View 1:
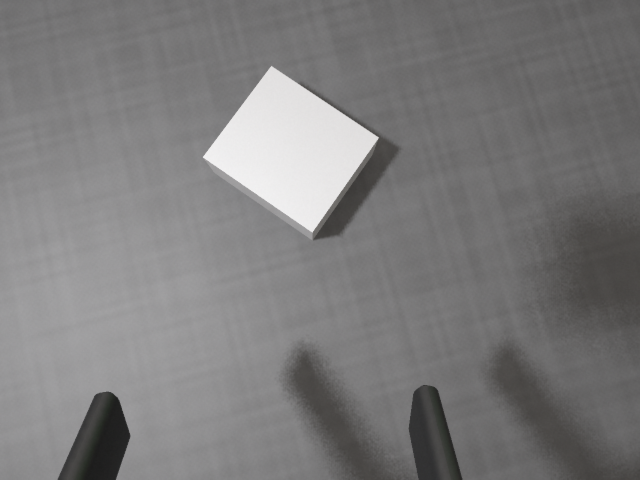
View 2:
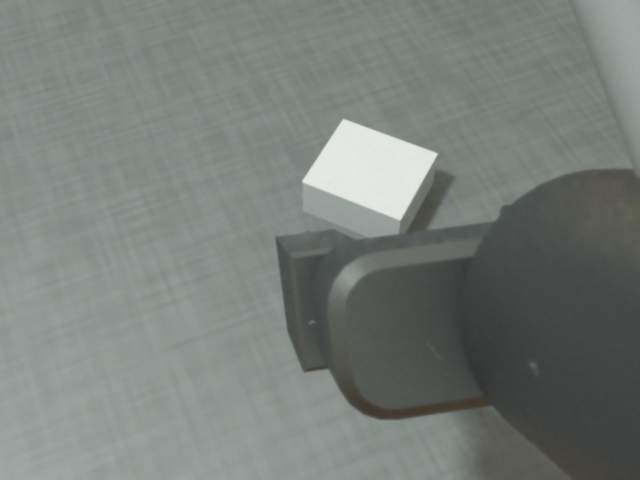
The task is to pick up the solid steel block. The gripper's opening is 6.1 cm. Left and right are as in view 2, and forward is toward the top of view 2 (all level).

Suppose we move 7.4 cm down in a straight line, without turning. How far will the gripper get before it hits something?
About 6.8 cm
